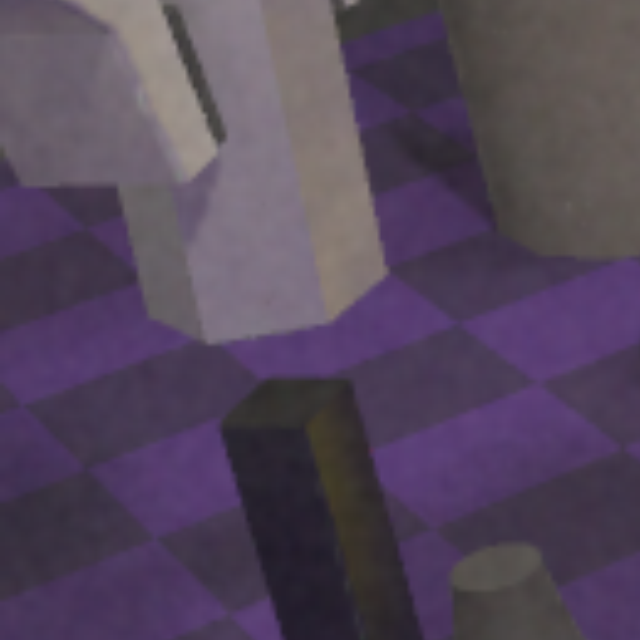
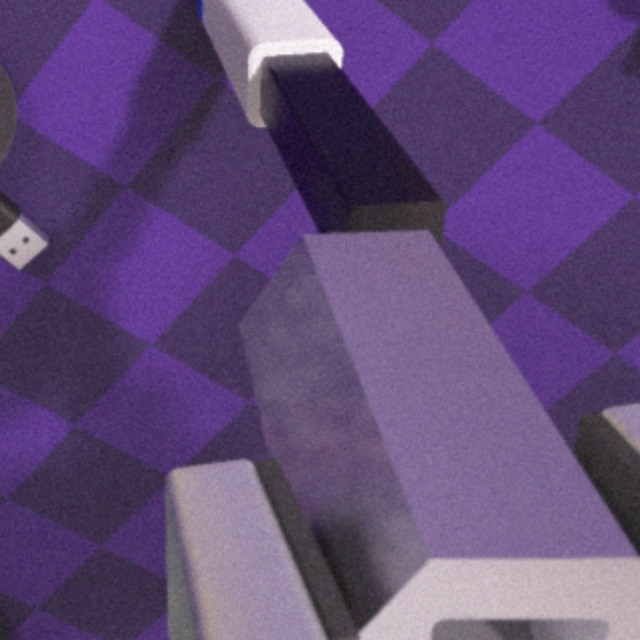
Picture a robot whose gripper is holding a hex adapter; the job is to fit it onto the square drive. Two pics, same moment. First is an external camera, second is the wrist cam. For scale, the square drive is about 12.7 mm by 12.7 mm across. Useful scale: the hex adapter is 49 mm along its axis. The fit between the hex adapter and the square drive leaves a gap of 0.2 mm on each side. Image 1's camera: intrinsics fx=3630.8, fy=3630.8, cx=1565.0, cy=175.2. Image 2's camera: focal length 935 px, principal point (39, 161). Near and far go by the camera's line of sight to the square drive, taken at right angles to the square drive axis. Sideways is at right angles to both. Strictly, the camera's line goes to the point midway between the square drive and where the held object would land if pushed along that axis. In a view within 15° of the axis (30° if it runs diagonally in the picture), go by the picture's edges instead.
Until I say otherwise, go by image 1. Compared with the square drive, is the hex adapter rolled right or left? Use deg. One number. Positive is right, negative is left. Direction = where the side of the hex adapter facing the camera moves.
0
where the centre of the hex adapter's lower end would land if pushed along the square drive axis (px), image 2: (333, 270)
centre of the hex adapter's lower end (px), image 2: (357, 319)
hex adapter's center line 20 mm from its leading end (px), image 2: (403, 427)
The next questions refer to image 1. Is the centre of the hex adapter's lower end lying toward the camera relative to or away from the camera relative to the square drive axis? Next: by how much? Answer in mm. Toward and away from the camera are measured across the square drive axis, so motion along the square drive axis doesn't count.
8.5 mm away
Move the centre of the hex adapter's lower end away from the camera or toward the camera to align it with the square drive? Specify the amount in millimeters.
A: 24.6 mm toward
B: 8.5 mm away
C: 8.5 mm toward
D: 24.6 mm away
C
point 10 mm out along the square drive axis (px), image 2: (420, 287)
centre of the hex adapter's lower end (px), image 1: (269, 296)
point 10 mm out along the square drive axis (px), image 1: (265, 333)
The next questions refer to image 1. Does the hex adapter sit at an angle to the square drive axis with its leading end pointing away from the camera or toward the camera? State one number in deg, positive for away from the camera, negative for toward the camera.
-1
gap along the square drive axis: 11.0 mm
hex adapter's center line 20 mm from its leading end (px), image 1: (237, 154)
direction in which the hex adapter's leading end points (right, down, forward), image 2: [0.06, -0.43, 0.90]
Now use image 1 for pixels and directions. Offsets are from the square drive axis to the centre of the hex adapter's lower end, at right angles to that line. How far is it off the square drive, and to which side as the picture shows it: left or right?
1.7 mm to the right
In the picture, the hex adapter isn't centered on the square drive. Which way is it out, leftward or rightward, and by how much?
Rightward, 1.7 mm
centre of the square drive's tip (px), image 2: (394, 244)
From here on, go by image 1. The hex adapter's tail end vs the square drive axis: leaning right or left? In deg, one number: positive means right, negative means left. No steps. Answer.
3
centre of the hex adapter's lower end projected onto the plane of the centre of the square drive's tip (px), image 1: (290, 371)
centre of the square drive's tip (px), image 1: (285, 401)
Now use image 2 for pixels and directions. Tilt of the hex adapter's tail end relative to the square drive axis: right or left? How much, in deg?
2° left
